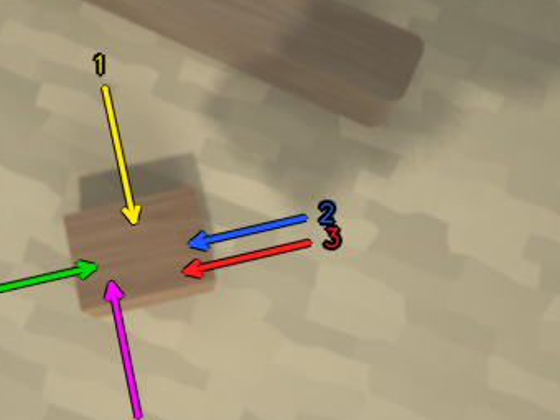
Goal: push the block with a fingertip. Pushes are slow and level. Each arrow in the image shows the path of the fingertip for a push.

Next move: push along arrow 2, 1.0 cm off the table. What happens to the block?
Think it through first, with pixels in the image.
The push goes from (304, 217) to (191, 243).
In the image, it goes mostly left.
The center of mass is at (142, 255).
The push's line passes through the center of mass.
Pushing left, through the center of mass, slides it with almost no turn.
Answer: It slides along with almost no turn.
